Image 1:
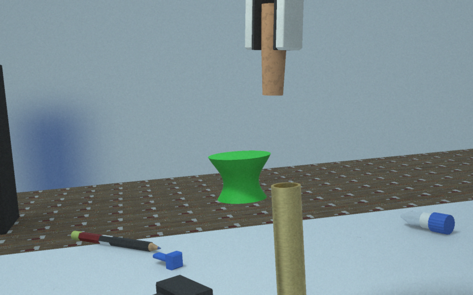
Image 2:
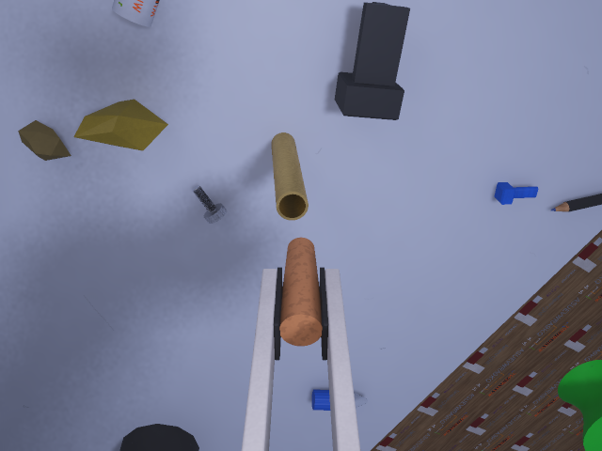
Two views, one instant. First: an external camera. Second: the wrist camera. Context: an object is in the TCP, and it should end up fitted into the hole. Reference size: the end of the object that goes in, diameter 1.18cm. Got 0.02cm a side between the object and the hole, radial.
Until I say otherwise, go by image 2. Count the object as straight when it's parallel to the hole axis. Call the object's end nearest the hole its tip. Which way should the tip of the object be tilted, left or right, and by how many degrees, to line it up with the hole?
Left, 5 degrees

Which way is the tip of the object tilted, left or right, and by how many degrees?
Right, 5 degrees

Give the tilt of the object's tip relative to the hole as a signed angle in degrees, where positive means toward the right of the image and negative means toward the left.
+5°

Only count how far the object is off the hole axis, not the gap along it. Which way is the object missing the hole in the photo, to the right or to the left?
It's missing it to the right.

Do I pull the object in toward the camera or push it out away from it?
Push it out away from the camera, 6 mm.

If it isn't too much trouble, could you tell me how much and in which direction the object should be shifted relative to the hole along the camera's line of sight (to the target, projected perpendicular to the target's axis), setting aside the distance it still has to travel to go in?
6 mm away from the camera
